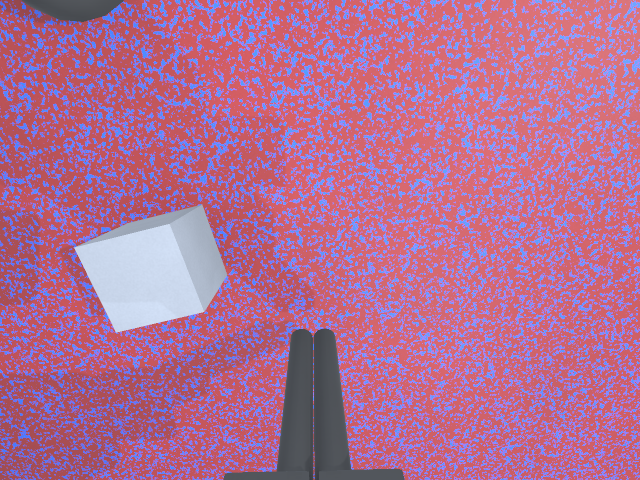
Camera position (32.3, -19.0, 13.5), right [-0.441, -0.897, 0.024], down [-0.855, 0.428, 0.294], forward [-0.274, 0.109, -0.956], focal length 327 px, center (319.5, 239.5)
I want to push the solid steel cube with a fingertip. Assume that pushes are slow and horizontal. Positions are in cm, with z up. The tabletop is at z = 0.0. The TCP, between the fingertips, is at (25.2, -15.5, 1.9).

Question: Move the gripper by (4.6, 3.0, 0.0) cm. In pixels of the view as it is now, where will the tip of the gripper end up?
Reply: (189, 280)

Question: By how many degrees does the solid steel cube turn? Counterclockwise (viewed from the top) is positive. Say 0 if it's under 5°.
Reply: 0

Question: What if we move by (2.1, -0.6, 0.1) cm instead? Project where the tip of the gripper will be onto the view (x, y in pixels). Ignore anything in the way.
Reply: (304, 294)

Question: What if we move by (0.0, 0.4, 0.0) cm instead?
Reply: (303, 345)

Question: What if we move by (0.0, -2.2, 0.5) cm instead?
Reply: (363, 326)
